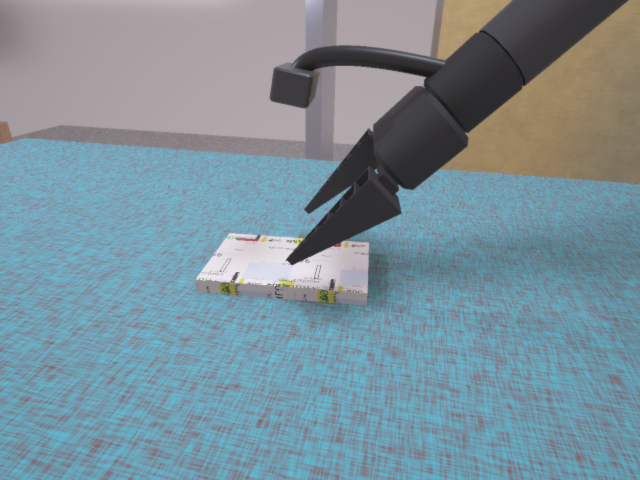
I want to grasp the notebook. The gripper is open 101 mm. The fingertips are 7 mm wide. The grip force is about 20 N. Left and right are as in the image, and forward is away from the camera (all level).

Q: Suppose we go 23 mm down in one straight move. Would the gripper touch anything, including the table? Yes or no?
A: Yes
